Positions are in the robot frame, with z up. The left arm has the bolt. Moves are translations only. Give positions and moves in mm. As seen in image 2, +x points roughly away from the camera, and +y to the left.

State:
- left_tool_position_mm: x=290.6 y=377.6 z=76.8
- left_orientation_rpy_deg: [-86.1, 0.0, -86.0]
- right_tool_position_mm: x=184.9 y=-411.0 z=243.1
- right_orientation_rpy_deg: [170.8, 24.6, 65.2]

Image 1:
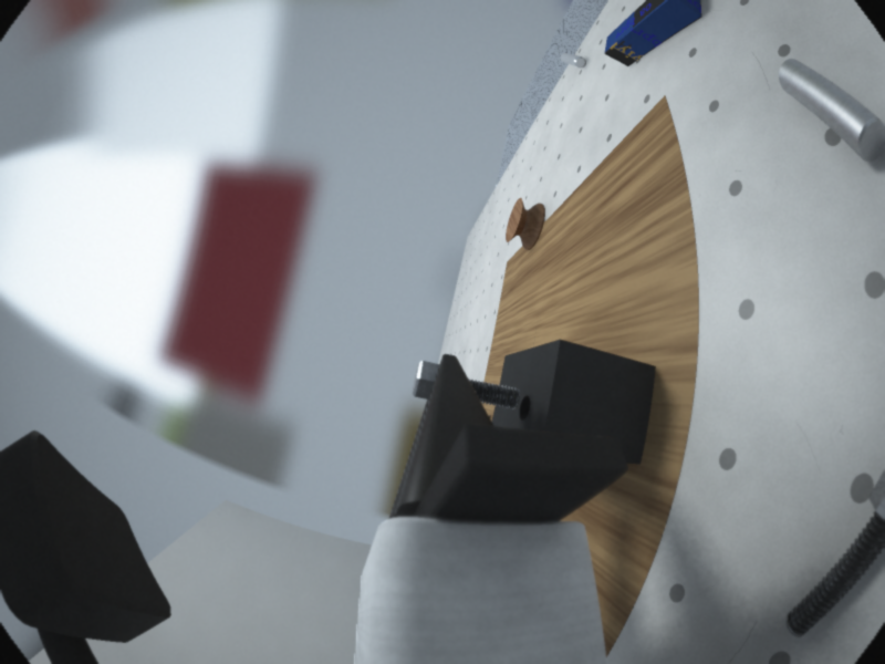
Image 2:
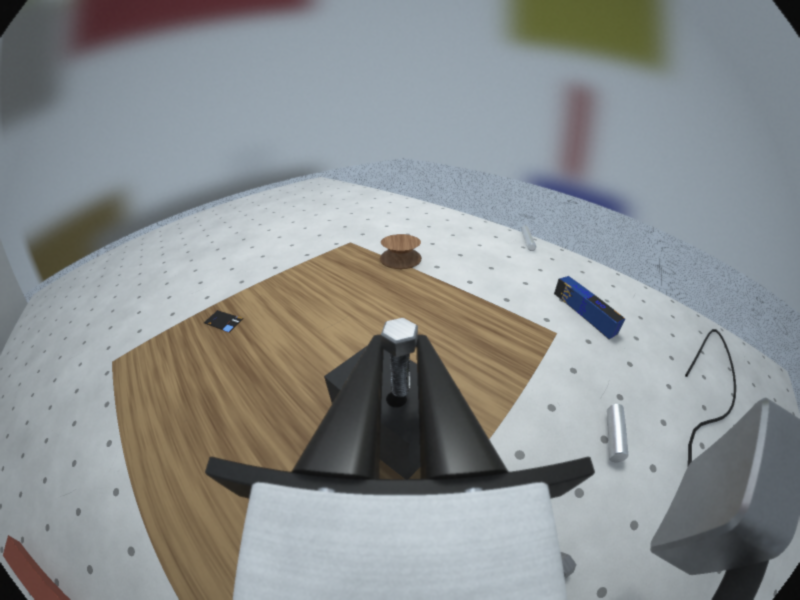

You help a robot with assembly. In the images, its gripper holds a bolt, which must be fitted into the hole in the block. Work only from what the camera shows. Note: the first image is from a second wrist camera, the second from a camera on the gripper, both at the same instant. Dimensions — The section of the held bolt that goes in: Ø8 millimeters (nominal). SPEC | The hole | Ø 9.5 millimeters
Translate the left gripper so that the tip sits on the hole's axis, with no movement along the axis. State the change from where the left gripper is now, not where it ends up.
x=-2.1 y=1.7 z=0.0
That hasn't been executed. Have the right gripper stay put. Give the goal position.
x=184.9 y=-411.0 z=243.1
